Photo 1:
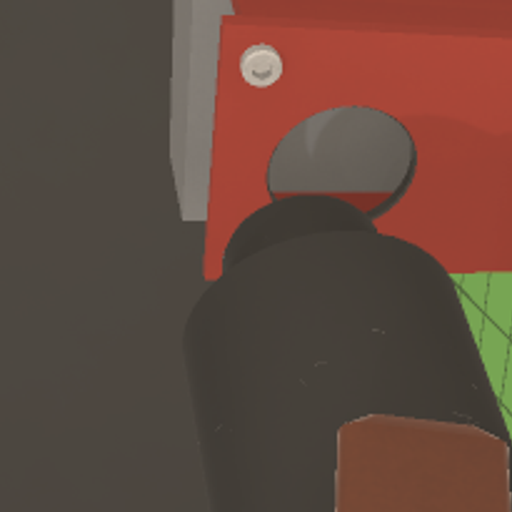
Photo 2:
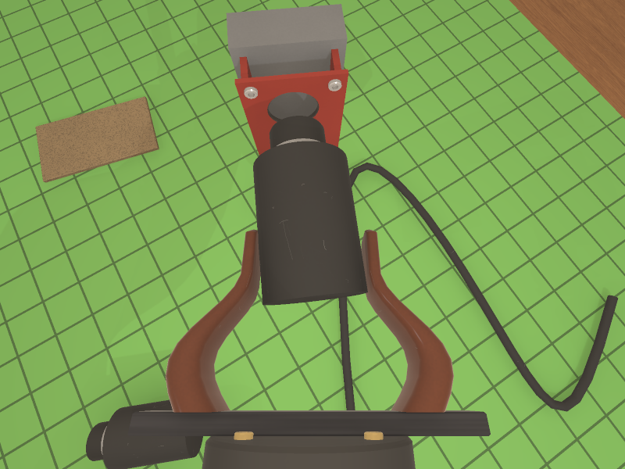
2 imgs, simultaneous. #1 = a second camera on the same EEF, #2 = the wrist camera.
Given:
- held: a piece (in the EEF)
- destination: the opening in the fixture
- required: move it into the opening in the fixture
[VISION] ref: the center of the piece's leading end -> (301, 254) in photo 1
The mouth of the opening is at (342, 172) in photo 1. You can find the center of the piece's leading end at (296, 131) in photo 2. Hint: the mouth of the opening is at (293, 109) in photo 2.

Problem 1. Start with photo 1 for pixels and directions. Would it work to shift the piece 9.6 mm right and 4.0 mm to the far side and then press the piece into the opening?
Yes. It's already straight, so go ahead.
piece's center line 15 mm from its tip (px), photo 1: (321, 331)
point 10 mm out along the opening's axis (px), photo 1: (356, 216)
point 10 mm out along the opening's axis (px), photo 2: (295, 128)
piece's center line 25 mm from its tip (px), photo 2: (302, 185)
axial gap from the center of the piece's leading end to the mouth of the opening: 18.3 mm
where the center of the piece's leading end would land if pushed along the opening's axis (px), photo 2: (292, 94)
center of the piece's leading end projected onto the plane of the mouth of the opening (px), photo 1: (278, 170)

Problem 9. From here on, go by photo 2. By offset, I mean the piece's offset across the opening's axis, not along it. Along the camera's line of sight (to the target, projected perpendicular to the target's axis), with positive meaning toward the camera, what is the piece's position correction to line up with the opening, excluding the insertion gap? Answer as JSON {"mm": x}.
{"mm": -10.4}

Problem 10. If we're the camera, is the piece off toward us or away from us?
toward us
